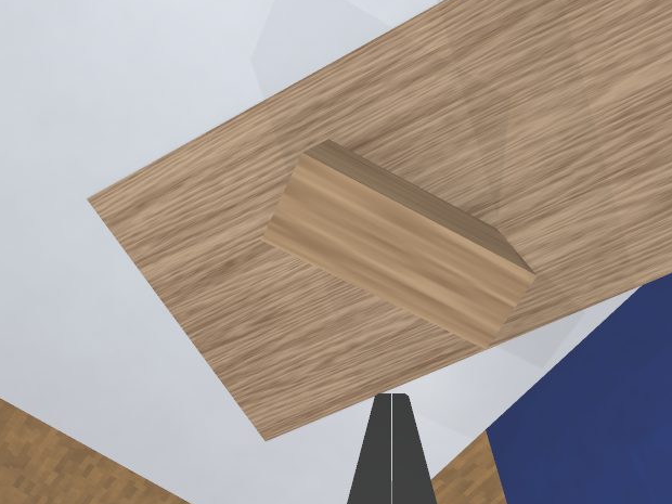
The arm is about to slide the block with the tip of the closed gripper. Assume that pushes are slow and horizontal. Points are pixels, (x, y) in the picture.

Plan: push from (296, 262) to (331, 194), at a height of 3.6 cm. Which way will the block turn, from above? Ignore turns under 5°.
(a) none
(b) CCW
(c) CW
c
